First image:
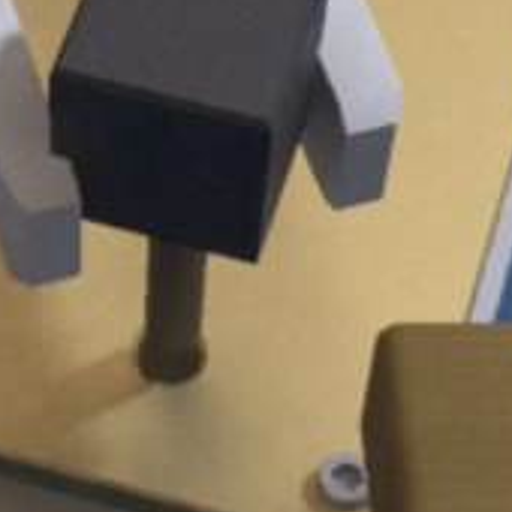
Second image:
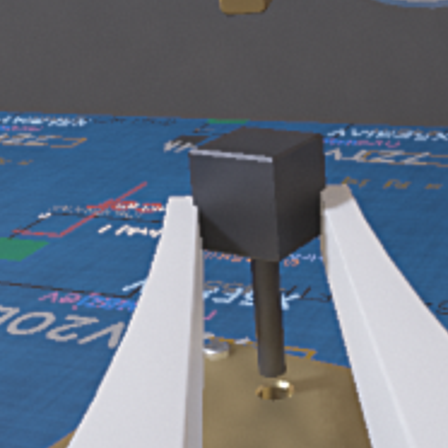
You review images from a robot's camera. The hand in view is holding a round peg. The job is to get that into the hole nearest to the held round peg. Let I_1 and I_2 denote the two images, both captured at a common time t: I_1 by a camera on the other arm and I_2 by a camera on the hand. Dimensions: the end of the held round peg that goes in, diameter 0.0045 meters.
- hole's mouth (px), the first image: [168, 352]
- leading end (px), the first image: [172, 328]
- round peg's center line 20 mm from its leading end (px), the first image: [182, 178]
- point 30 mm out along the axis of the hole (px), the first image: [183, 124]
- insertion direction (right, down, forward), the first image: [0.03, 0.51, 0.86]
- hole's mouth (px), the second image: [275, 390]
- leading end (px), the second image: [272, 371]
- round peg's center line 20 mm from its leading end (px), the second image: [264, 255]
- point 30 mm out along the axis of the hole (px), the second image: [262, 215]
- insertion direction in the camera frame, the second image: [0.08, 0.96, 0.28]
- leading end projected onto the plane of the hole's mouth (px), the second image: [273, 390]
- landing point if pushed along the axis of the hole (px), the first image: [171, 352]
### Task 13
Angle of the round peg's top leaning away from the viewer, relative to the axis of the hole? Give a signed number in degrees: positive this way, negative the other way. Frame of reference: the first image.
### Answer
0
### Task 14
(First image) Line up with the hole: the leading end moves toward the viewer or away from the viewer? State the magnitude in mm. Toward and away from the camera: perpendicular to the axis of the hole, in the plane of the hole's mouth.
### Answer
0.0 mm
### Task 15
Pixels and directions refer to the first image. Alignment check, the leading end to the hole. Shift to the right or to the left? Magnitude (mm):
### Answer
0.2 mm left
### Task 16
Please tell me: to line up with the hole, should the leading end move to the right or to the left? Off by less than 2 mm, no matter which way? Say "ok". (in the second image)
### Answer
ok
